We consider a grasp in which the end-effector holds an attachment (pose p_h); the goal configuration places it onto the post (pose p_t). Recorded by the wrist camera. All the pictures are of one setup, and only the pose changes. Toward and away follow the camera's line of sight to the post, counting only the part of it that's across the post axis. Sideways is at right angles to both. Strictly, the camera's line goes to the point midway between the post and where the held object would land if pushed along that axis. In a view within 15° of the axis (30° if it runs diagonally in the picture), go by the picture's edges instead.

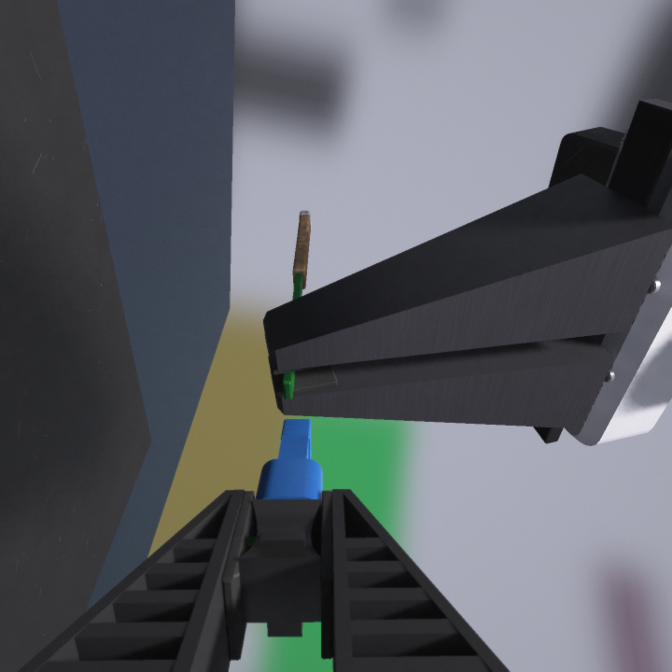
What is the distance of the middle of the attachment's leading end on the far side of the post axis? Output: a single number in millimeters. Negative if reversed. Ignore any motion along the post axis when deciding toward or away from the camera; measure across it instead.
2
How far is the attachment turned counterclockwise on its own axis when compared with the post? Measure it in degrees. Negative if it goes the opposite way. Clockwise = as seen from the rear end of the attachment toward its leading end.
-0.4
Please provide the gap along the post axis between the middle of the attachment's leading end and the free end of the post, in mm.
13

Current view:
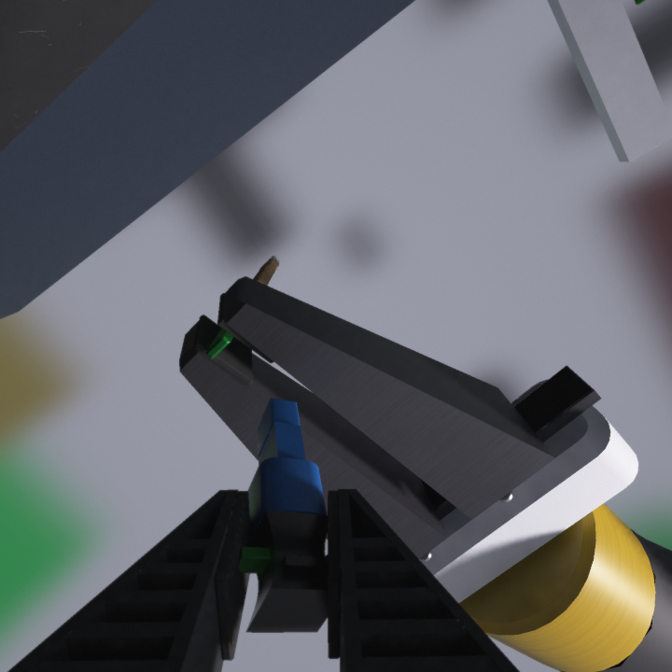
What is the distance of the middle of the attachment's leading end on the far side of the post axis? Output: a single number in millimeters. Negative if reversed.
9
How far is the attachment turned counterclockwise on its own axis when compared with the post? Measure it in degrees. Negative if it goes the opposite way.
25.9
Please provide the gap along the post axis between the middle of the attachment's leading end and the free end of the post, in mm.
5

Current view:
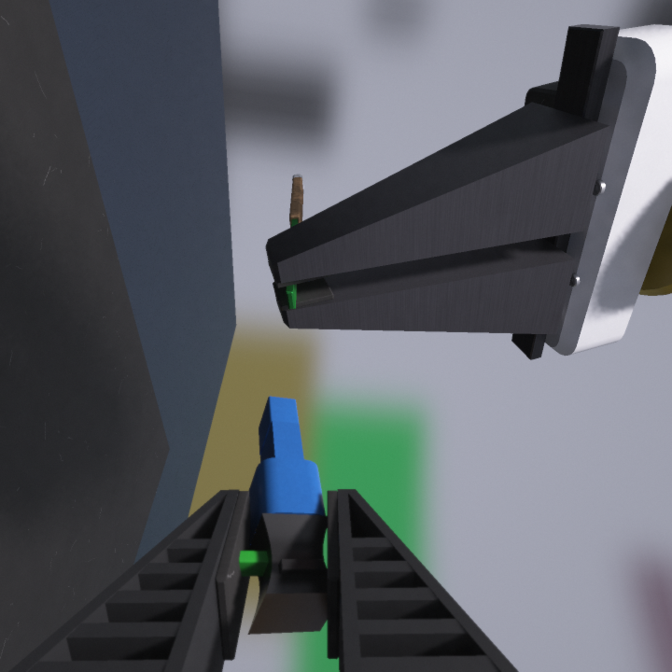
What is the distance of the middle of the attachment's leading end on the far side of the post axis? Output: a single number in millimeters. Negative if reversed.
3
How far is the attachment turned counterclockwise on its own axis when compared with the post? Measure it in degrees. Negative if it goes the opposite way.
-21.9
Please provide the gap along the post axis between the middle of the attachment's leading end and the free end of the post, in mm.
44

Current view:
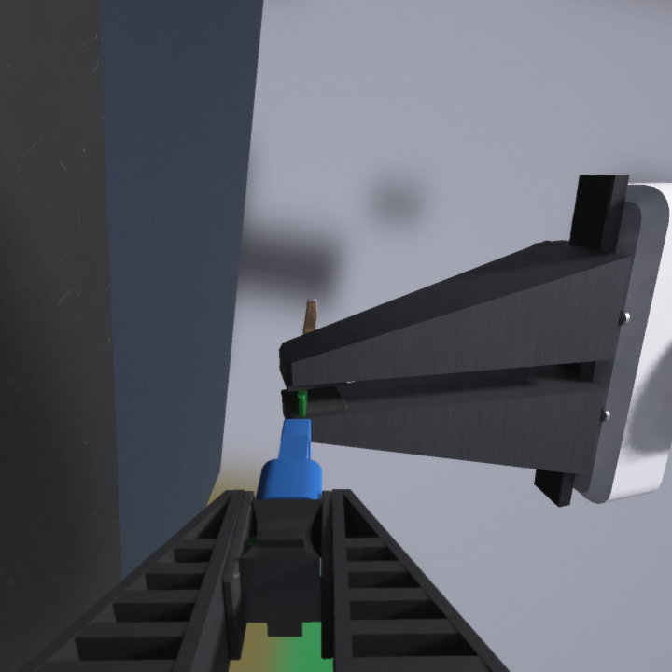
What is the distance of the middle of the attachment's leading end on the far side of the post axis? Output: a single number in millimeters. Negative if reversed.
0
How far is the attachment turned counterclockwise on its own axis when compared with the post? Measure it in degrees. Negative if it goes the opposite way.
0.0
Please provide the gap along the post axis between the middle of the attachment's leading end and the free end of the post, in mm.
16

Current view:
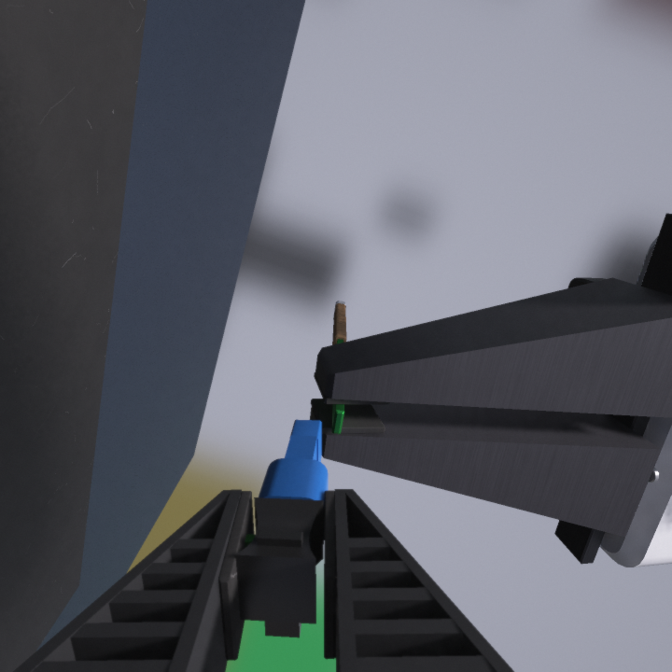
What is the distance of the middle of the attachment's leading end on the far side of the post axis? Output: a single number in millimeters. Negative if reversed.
3
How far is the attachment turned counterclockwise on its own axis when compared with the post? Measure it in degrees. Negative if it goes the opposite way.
8.2
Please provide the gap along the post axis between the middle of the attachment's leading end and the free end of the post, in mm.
3

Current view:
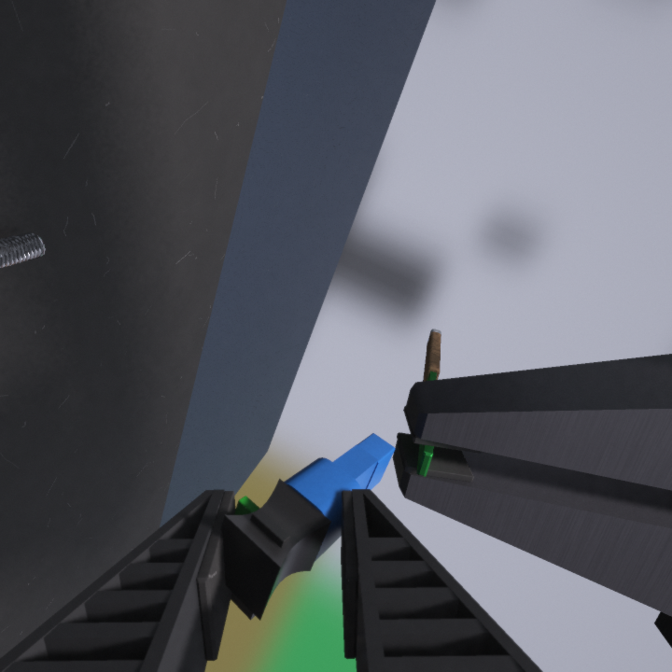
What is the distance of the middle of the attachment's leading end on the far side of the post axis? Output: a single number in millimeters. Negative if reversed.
-1
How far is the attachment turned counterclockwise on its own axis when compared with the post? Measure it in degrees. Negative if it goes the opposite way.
-7.5
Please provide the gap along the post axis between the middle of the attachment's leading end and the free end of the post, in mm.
2

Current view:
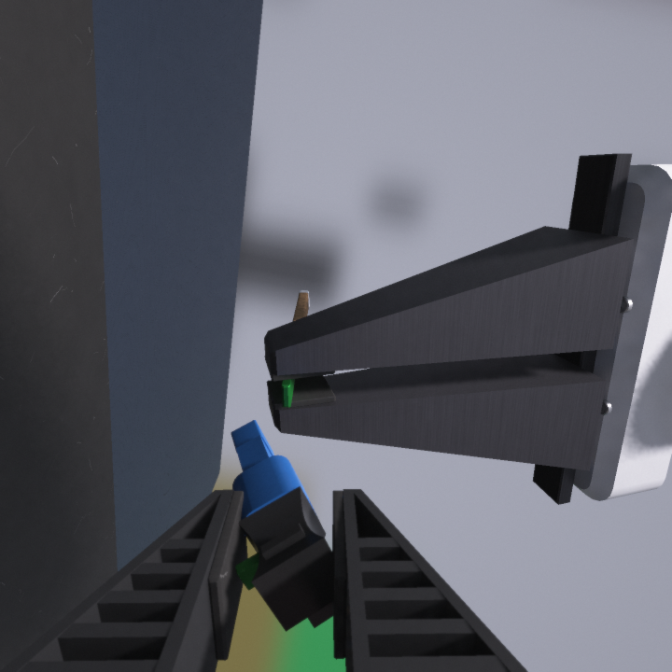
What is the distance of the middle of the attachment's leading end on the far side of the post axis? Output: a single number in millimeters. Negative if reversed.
7
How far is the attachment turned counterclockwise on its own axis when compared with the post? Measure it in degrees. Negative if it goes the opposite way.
22.4
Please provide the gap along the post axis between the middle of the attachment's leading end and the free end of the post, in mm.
13

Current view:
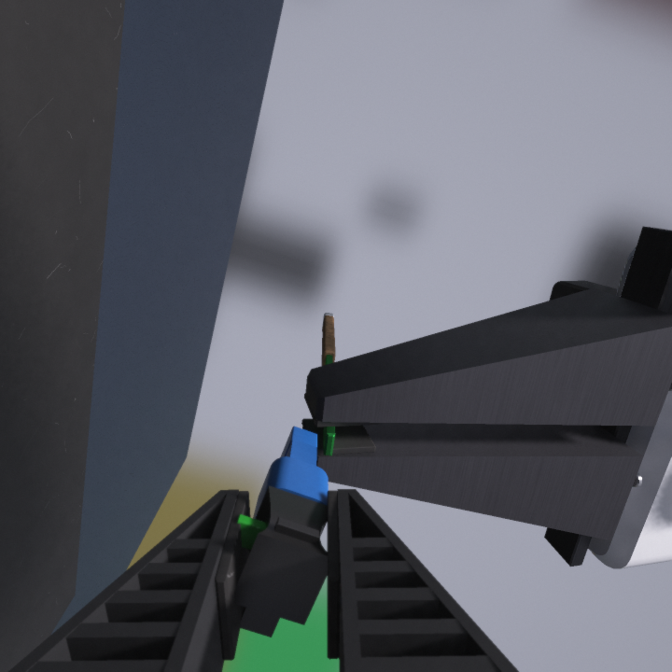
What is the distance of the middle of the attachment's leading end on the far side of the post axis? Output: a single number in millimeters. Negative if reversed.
0
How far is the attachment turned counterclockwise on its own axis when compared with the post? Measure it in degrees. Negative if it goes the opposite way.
-14.4
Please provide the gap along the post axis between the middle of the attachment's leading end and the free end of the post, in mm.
2
